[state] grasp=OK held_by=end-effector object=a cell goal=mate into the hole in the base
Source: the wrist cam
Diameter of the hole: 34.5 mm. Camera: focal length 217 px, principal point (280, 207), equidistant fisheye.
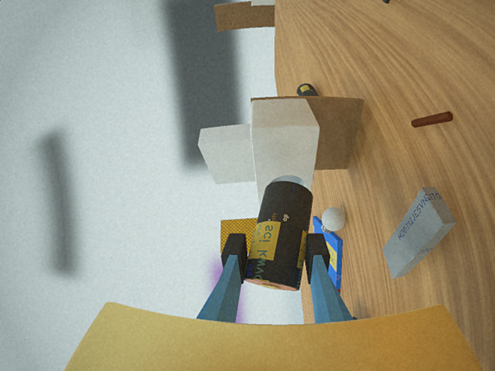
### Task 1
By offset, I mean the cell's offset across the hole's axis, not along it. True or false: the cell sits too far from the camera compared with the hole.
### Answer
False
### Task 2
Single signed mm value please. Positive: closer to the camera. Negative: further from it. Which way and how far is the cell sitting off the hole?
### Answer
28.6
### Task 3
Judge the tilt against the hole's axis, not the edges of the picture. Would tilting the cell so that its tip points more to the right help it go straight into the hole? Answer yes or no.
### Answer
no
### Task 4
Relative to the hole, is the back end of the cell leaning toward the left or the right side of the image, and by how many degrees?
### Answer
Toward the left side, 17 degrees
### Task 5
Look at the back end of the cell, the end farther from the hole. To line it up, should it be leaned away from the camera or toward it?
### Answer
Toward it
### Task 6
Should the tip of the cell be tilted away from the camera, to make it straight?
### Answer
Yes
